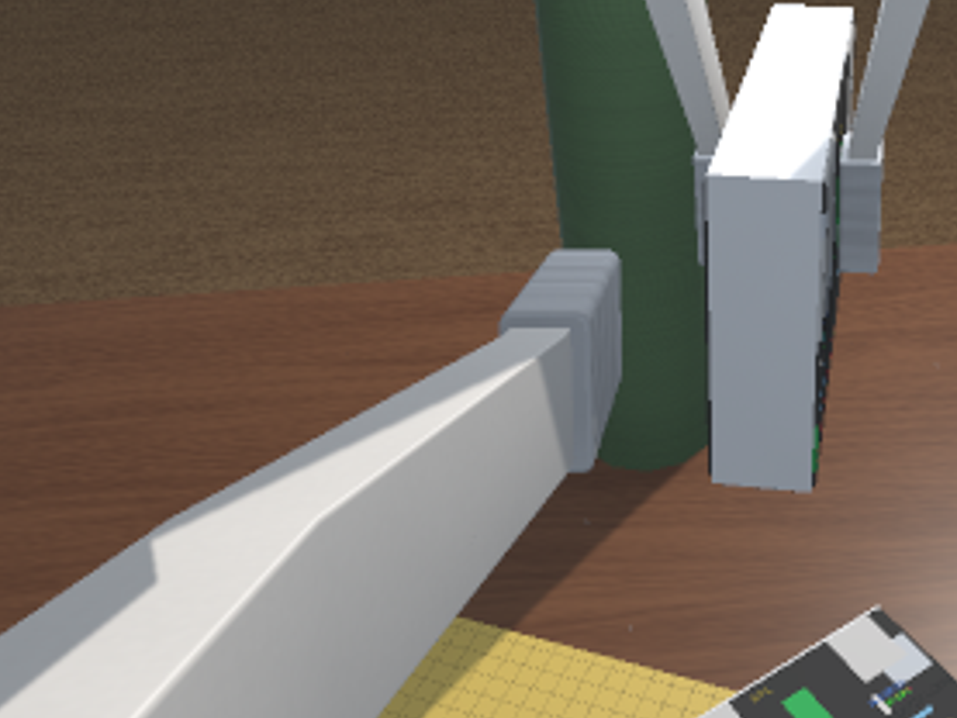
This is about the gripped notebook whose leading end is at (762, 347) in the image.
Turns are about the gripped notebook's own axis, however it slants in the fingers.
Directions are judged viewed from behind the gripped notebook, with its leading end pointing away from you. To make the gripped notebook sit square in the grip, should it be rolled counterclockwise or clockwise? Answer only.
clockwise
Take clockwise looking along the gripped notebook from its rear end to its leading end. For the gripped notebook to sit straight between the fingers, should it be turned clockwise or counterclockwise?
clockwise
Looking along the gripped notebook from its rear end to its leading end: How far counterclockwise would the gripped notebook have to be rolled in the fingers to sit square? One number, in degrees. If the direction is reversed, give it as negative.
-2
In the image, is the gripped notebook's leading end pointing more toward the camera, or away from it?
toward
